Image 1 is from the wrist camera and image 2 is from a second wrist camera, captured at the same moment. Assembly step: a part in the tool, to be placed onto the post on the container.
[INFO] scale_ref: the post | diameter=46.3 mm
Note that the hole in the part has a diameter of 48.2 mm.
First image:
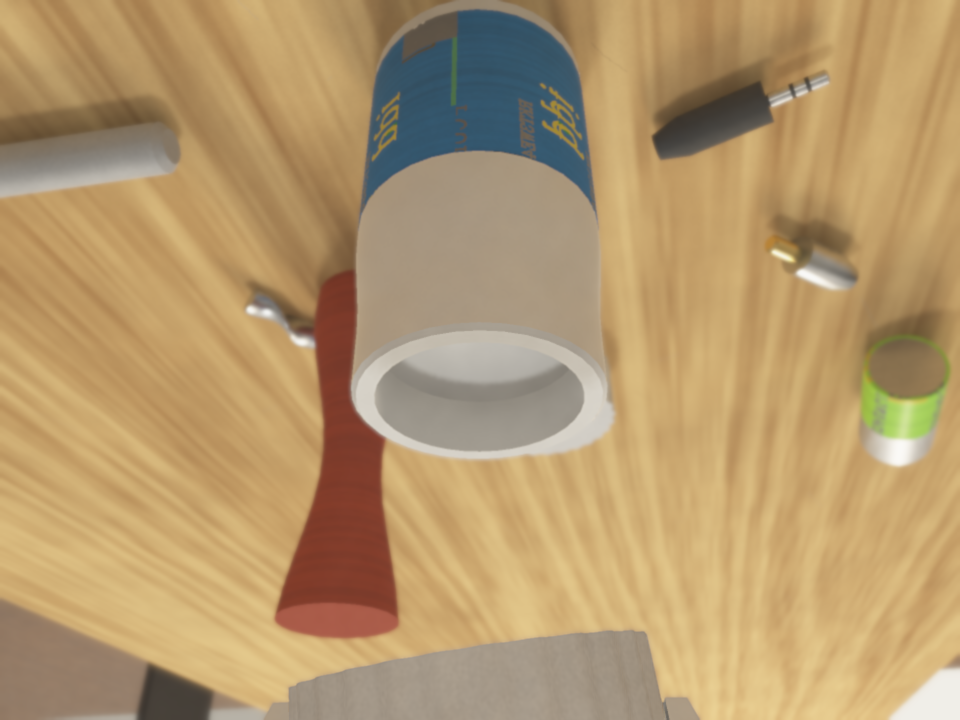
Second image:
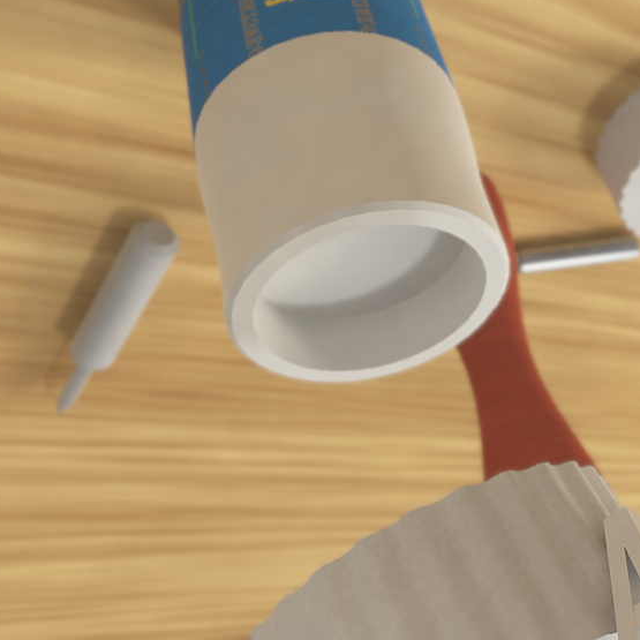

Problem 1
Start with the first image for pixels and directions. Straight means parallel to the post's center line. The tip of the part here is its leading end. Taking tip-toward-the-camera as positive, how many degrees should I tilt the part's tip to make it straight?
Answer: -9 degrees

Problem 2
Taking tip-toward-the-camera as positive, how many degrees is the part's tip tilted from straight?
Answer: 9 degrees

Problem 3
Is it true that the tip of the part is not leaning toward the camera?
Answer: No

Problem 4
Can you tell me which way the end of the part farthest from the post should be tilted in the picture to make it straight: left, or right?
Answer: Left

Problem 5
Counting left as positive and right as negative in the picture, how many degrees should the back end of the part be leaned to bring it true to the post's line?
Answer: 8°

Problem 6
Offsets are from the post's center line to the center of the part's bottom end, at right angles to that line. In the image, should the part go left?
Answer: No

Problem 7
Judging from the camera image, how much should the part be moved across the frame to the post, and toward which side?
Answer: 1.6 mm toward the right
